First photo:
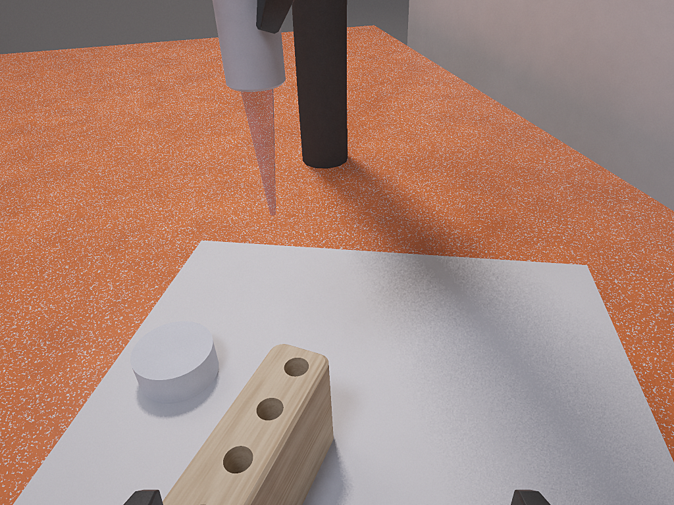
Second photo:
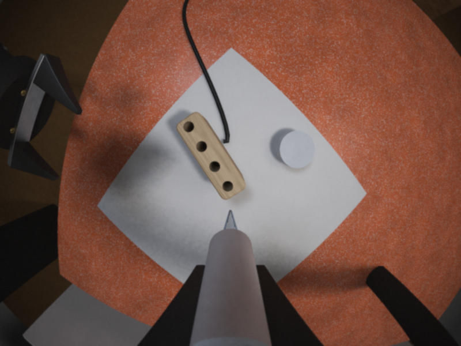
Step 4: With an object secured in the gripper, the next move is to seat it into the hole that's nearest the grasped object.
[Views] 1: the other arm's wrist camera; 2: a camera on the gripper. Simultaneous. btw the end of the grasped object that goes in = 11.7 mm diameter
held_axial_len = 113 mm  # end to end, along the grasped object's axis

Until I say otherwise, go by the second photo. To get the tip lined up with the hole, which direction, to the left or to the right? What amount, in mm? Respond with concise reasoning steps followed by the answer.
Tip at [230, 211], hole at [227, 186]
Gap along the axis ≈ 88.6 mm
Pushed straight in, it lands at [230, 185]
Its miss has a component of 2.7 px to the right
Scale that way ≈ 0.86 px/mm
Offset = 2.7 / 0.86 = 3.1 mm
Answer: 3.1 mm left

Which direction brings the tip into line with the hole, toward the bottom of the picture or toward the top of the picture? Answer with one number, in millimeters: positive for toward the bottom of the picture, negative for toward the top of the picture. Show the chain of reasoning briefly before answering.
Tip at [230, 211], hole at [227, 186]
Gap along the axis ≈ 88.6 mm
Pushed straight in, it lands at [230, 185]
Its miss has a component of 0.6 px toward the top of the picture
Scale that way ≈ 0.84 px/mm
Offset = 0.6 / 0.84 = 0.7 mm
Answer: +0.7
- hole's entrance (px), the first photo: [296, 366]
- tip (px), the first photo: [273, 214]
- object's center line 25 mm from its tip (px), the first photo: [265, 157]
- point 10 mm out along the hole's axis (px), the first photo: [294, 353]
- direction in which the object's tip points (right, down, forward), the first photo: [0.03, 0.82, 0.57]
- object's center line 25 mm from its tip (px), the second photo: [230, 224]
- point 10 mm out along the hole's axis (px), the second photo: [227, 188]
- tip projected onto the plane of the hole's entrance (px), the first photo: [292, 363]

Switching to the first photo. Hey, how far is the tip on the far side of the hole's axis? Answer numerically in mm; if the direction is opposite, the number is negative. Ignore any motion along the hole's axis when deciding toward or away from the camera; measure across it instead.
+2.6

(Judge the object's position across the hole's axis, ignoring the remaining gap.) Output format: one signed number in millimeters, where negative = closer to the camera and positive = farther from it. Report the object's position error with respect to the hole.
2.6
